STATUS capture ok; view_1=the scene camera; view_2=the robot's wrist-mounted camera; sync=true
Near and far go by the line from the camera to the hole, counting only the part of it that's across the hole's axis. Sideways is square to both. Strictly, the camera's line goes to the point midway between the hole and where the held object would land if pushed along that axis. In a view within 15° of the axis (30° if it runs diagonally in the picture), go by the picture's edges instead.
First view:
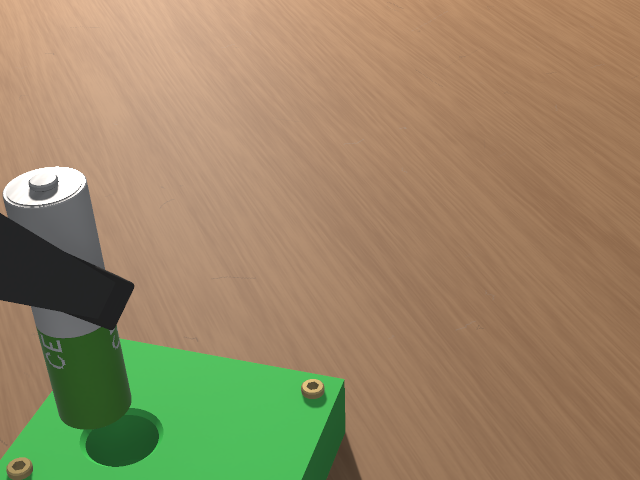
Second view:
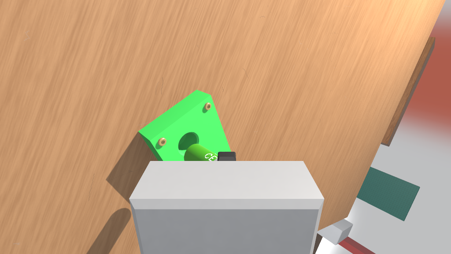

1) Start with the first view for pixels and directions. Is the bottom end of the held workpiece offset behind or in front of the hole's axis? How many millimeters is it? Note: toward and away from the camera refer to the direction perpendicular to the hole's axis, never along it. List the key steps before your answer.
The first view: tip at [95, 406], hole at [121, 436]
The second view: tip at [193, 154], hole at [188, 144]
Let g be the gap along the axis, d the offset away from the first view's camera, and s the offset to the right in the first view
s ≈ -3.9 mm
In the first view it looks 6.9 mm out along the axis: 0.73 g + 0.68 d + 0.01 s = 6.9
In the second view it looks 3.7 mm across the axis (down is positive): -0.98 d - 0.2 s = 3.7
Solving: g = 12.3 mm, d = -3.0 mm
So: 3.0 mm in front
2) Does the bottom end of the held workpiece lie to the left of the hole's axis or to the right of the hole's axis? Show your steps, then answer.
Tip at [95, 406], hole at [121, 436]
Gap along the axis ≈ 12.1 mm
Pushed straight in, it lands at [104, 450]
Its miss has a component of 19.7 px to the left
Scale that way ≈ 5.02 px/mm
Offset = 19.7 / 5.02 = 3.9 mm
So: Left
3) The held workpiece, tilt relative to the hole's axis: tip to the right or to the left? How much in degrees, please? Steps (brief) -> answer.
Tip at [95, 406]
50 mm back along its center line: [44, 185]
If it were straight, that would be at [52, 187]
The difference has a component of 8.1 px to the left
At about 6.03 px/mm, that's 8.1 / 6.03 = 1.3 mm
Its back end leans asin(1.3 / 50) = 1° that way, so its tip points to the right
So: 1° right
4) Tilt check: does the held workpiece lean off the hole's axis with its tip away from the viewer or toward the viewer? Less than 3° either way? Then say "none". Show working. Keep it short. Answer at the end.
If it were straight, the held workpiece would be seen about 49° from end-on
It's seen about 50° from end-on
Its back end leans 50 - 49 = 1° away from the viewer, so its tip points toward the viewer
So: none
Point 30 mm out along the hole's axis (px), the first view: [100, 321]
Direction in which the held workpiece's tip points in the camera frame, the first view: [0.06, 0.84, 0.54]
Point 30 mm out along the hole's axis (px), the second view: [218, 163]
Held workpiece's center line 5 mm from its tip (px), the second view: [198, 157]
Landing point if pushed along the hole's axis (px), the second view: [182, 146]
